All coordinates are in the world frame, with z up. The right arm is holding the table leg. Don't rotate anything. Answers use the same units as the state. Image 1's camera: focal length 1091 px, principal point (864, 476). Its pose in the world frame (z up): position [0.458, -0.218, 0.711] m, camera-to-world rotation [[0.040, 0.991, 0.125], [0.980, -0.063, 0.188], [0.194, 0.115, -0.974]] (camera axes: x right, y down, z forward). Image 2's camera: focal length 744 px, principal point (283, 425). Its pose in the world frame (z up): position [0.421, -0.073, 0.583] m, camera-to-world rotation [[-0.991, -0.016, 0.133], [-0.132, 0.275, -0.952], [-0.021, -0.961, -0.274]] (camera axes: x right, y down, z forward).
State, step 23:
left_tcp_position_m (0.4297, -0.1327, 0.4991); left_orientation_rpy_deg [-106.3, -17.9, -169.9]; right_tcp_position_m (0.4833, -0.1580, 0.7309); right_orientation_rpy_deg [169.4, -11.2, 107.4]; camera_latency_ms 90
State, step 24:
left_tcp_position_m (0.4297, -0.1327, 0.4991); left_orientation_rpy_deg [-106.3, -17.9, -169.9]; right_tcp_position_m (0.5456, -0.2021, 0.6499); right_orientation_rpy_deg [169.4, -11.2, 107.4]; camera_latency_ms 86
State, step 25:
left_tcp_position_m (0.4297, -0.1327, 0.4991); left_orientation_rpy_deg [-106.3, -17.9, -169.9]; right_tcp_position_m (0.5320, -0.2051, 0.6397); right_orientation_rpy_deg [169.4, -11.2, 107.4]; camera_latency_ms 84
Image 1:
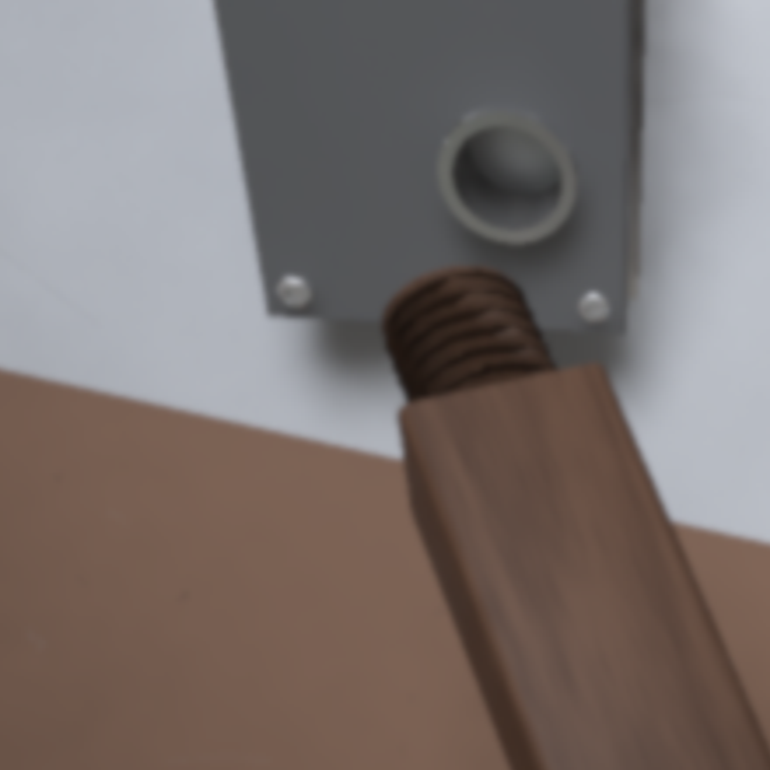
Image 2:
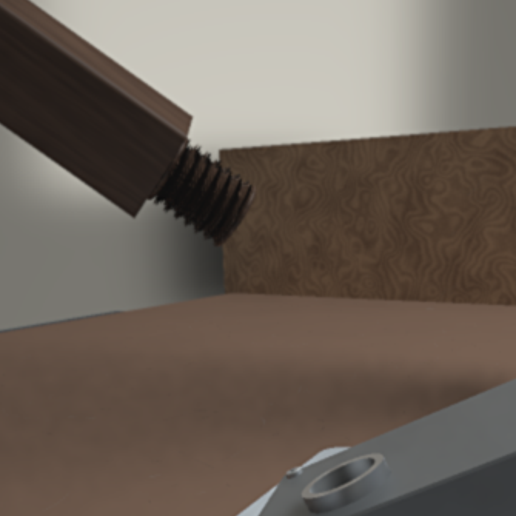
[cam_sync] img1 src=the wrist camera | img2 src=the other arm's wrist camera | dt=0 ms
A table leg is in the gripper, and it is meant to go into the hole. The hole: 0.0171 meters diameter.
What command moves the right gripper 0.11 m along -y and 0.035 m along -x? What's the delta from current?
(-0.0350, -0.1100, 0.0000)
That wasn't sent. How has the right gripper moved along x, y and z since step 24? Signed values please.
(-0.0136, -0.0030, -0.0102)
